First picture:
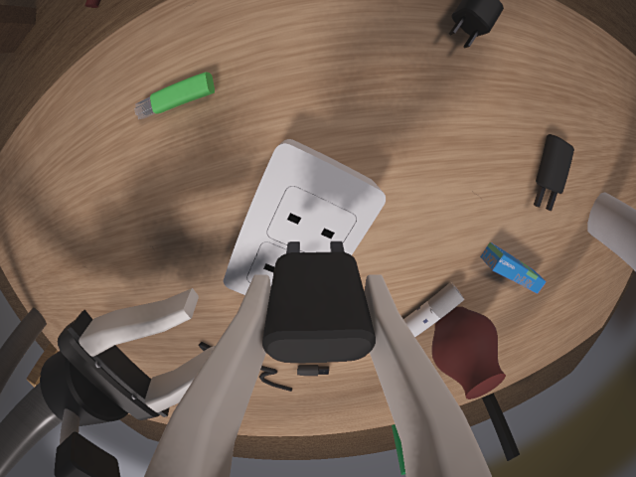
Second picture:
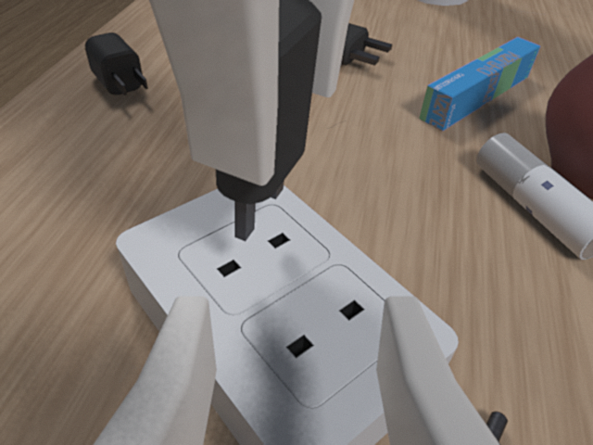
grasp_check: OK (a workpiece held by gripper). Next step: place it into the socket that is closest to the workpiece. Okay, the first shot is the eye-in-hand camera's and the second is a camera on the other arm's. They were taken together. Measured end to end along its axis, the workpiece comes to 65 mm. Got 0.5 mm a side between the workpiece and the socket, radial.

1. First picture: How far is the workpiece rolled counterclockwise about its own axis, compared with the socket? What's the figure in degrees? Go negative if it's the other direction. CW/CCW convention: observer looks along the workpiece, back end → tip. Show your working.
Across its tip, its midline runs from (288, 244) to (341, 243)
Matched to the socket, that would run from (290, 233) to (338, 253)
So it's rolled about 27° counterclockwise
=> 27

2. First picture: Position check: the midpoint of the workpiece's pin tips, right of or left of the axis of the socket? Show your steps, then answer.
Tip at (315, 244), socket at (311, 226)
Gap along the axis ≈ 19.2 mm
Pushed straight in, it lands at (314, 228)
Its miss has a component of 3.3 px right
Scale that way ≈ 1.7 px/mm
Offset = 3.3 / 1.7 = 1.9 mm
=> right

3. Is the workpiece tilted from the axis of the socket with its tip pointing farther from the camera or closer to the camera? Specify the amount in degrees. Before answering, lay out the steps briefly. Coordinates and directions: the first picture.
Tip at (315, 244)
50 mm back along its center line: (318, 316)
If it were straight, that would be at (317, 312)
The difference has a component of 4.4 px farther from the camera
At about 1.92 px/mm, that's 4.4 / 1.92 = 2.3 mm
Its back end leans asin(2.3 / 50) = 3° that way, so its tip points closer to the camera
=> closer, 3°

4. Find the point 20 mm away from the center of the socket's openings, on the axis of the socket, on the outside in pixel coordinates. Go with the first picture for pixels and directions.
(311, 242)

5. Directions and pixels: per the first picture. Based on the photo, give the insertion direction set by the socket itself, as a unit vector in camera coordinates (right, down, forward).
[-0.03, -0.47, 0.88]

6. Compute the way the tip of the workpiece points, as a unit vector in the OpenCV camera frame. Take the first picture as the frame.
[-0.03, -0.51, 0.86]

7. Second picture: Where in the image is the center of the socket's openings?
(254, 253)

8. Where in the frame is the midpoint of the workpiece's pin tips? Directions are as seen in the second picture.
(260, 213)

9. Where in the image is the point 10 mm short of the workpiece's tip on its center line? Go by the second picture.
(261, 190)

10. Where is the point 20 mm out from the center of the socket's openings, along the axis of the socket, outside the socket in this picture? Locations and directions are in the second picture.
(253, 213)

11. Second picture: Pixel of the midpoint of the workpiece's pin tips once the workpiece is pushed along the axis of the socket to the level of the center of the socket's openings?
(260, 251)

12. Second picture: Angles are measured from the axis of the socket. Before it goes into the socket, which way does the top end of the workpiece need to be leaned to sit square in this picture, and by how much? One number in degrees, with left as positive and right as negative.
2°

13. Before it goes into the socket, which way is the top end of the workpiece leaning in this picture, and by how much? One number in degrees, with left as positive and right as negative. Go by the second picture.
-2°

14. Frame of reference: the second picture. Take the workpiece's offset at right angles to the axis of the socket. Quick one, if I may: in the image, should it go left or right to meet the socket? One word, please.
left

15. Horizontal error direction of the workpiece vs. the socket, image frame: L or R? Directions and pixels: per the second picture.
R
